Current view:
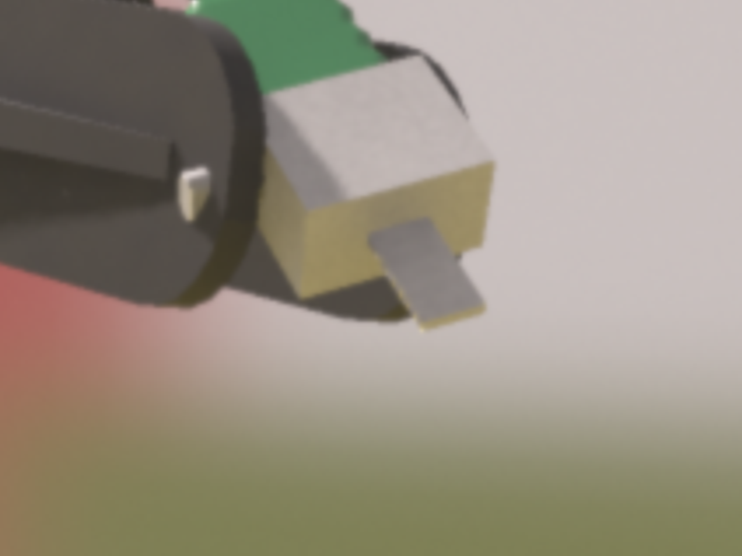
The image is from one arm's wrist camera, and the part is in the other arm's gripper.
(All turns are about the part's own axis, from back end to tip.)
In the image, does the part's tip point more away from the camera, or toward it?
toward
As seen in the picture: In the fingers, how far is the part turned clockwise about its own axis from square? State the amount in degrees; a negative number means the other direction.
-24
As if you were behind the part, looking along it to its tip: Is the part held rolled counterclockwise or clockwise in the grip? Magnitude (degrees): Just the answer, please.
24 degrees clockwise
